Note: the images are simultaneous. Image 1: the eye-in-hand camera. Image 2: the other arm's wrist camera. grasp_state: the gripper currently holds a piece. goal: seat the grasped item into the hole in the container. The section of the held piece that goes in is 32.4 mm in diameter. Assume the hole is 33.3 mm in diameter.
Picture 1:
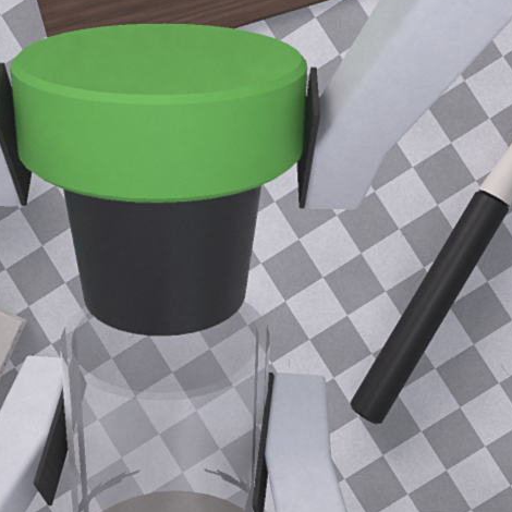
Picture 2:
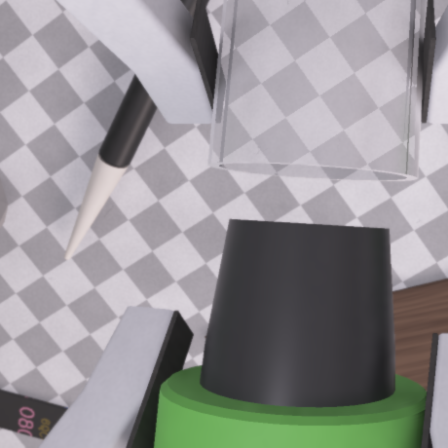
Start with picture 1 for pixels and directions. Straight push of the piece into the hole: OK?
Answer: Yes. It's lined up and straight, so guide it straight in.
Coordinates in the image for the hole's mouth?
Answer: (166, 335)
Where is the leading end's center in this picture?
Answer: (165, 291)
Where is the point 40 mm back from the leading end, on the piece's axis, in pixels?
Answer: (161, 67)
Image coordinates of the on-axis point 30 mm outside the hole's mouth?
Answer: (163, 180)
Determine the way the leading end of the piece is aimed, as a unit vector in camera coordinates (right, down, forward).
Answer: [-0.02, 0.92, 0.39]
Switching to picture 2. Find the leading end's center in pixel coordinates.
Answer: (309, 223)
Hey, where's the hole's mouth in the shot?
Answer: (313, 172)
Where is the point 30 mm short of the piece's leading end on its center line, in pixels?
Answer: (296, 403)
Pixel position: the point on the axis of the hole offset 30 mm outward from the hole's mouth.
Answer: (300, 347)
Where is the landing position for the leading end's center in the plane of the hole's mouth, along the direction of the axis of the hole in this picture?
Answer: (313, 172)
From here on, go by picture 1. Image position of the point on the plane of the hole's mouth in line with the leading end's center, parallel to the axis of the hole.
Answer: (166, 335)
